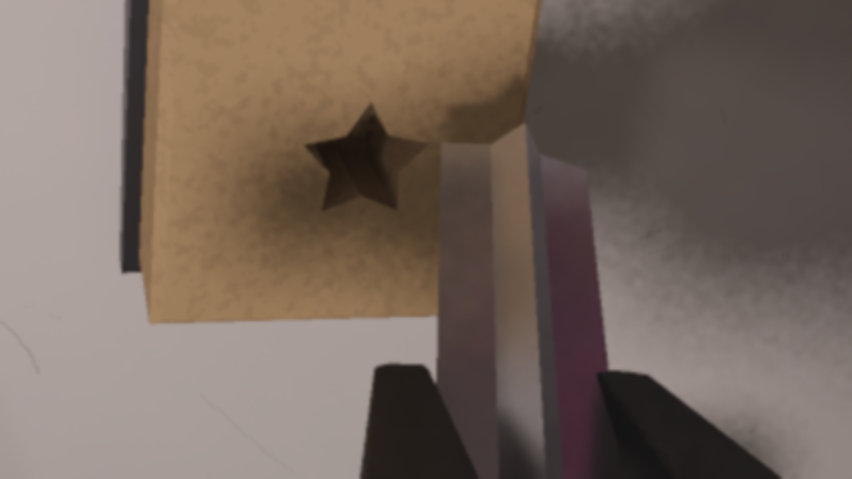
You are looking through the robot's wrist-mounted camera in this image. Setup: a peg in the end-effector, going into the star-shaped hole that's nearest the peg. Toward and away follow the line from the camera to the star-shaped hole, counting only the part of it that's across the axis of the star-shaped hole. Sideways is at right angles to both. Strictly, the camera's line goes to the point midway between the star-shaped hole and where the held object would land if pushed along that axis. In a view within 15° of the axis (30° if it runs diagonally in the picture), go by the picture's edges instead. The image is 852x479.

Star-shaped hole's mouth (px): x=364, y=163
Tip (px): x=507, y=170
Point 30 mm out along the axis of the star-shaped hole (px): x=458, y=320
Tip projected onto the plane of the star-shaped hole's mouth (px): x=469, y=124
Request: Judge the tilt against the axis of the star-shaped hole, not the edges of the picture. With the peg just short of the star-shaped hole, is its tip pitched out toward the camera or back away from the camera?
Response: Out toward the camera
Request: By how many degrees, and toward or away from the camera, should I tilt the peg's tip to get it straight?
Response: 8 degrees, away from the camera.
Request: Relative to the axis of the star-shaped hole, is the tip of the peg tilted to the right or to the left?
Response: Right
